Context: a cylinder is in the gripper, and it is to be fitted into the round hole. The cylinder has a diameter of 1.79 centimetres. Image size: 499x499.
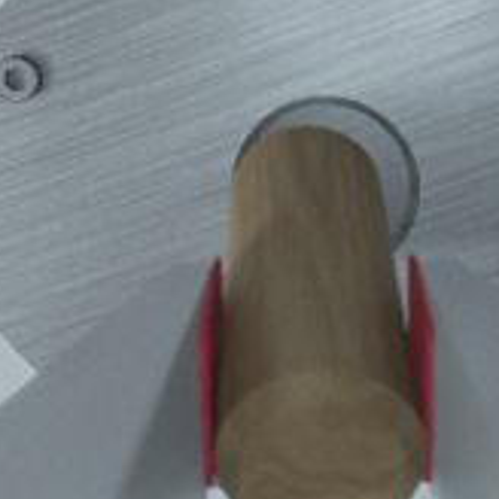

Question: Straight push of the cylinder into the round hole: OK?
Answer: Not yet. Swing the cylinder's tail end 6° left and 15° toward the top of the picture, pivoting on its leading end. Move the cylinder 2 mm right. Then push it straight in.
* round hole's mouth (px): (325, 190)
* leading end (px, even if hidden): (305, 188)
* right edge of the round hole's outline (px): (409, 191)
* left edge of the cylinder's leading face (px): (247, 190)
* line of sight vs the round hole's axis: 12°
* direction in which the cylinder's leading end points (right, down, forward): [-0.05, -0.47, 0.88]
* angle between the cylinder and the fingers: 11°
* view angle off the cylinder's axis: 25°

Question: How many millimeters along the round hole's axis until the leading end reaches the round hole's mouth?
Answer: Unclear from nearly end-on: about 0 to 7 mm. A side view would settle it.
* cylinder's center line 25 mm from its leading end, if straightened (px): (283, 233)
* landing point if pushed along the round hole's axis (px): (307, 185)
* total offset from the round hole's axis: 2 mm
